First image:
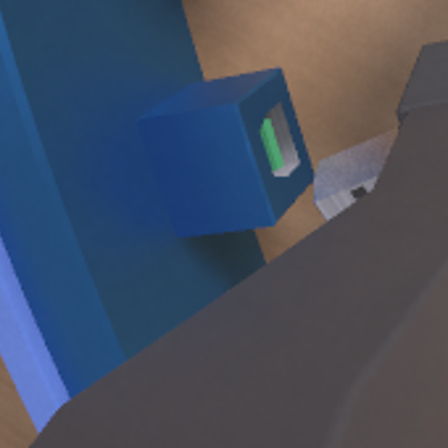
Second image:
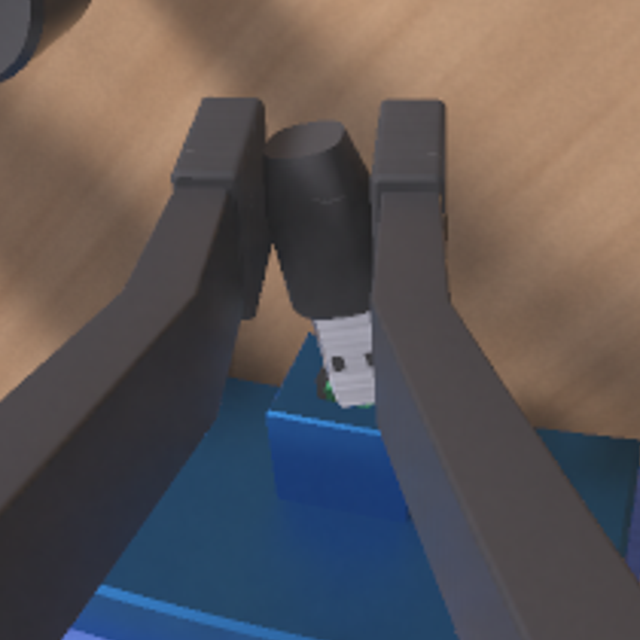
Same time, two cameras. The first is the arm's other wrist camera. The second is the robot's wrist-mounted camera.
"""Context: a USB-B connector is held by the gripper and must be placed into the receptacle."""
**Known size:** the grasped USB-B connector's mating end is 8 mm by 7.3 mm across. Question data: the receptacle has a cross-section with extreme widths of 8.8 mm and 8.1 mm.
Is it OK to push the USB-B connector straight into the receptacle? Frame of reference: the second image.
Not yet. Tilt the USB-B connector's back end 10.0 degrees right and 7.6 degrees to the near side, pivoting on its tip. Turn it 12.3 degrees clockwise, as seen from its back end. Move the USB-B connector 1.9 mm left and 11.2 mm to the far side. Then guide it straight in.
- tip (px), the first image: (330, 203)
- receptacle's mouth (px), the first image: (278, 143)
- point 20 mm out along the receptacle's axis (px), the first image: (422, 118)
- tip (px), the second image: (370, 385)
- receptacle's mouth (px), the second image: (353, 381)
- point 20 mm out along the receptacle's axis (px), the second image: (344, 245)
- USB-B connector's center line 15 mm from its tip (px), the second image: (337, 266)
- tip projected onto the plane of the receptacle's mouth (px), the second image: (374, 446)
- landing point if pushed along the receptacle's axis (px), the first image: (262, 213)
